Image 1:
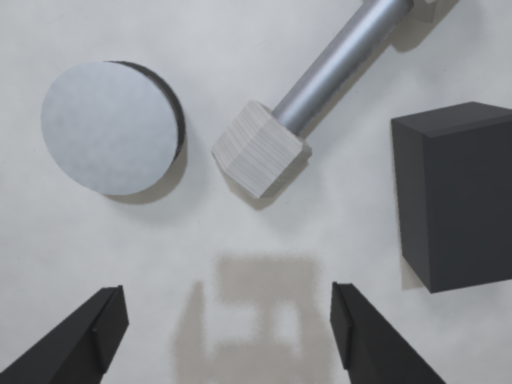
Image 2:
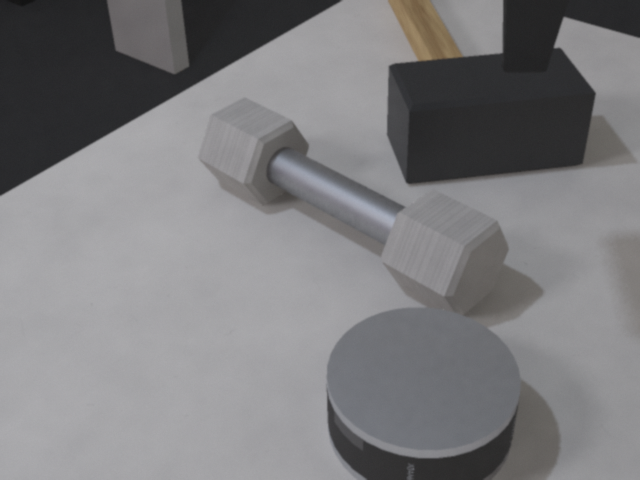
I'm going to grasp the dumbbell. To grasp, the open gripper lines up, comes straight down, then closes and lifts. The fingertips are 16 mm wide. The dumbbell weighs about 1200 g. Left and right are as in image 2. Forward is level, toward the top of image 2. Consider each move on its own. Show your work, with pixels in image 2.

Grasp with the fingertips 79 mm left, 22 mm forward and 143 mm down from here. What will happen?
Open fingertips: (327, 300) and (331, 217)
Their height above the table: 17 mm
Way in: a finger hits the dumbbell at (342, 186).
Answer: A finger hits the dumbbell on the way in.

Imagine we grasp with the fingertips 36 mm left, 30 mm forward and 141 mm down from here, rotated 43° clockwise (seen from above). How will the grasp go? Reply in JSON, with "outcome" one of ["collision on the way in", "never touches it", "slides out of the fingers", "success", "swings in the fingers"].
Open fingertips: (365, 273) and (449, 215)
Their height above the table: 19 mm
Way in: clear.
The fingers overlap it by 30 mm from their tips.
Width at the pads: 55 mm
Once gripped, the pads press on it head-on.
Weight: about 1200 g
Center of mass: (342, 198), 51 mm horizontally from the middle of where it's gripped
That's more twist than the pads can resist.
Answer: {"outcome": "swings in the fingers"}

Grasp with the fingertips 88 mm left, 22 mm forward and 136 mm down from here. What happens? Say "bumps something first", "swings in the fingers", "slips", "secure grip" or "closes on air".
Open fingertips: (309, 290) and (316, 207)
Their height above the table: 24 mm
Way in: a finger hits the dumbbell at (328, 188).
Answer: bumps something first

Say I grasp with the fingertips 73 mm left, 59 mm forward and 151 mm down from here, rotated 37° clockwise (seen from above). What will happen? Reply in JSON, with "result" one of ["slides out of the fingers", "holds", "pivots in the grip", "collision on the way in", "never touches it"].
Open fingertips: (301, 256) and (376, 197)
Their height above the table: 9 mm
Way in: clear.
The fingers overlap it by 27 mm from their tips.
Width at the pads: 24 mm
Once gripped, the pads press on it head-on.
Weight: about 1200 g
Center of mass: (342, 198), 3 mm horizontally from the middle of where it's gripped
The pads can hold that.
Answer: {"result": "holds"}
